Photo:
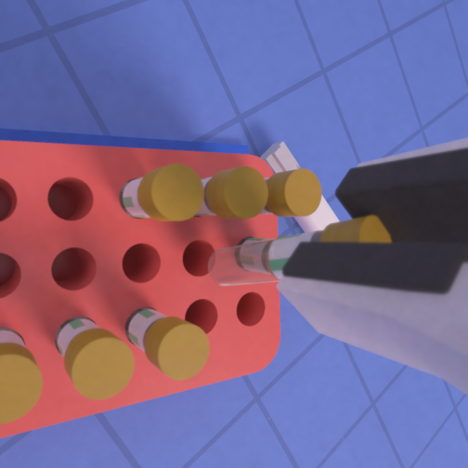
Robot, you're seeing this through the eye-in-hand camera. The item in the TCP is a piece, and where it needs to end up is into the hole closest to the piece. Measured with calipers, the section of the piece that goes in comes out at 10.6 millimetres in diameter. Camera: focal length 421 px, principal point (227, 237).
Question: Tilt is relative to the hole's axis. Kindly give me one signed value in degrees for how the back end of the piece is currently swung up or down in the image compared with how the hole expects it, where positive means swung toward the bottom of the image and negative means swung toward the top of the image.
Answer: -11.5°
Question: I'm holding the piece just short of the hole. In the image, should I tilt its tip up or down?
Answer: Up
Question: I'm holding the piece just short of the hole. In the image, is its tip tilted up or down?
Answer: Down
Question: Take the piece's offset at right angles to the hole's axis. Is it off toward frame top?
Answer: No
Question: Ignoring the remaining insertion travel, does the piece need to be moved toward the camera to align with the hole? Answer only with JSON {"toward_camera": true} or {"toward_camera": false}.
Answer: {"toward_camera": true}
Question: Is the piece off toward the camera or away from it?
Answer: away
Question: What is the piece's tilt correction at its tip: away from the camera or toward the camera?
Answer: The tip needs 9.4° away from the camera.
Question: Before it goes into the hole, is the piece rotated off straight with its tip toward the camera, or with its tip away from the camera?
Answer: It's rotated with its tip toward the camera.
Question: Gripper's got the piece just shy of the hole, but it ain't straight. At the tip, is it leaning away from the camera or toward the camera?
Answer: Toward
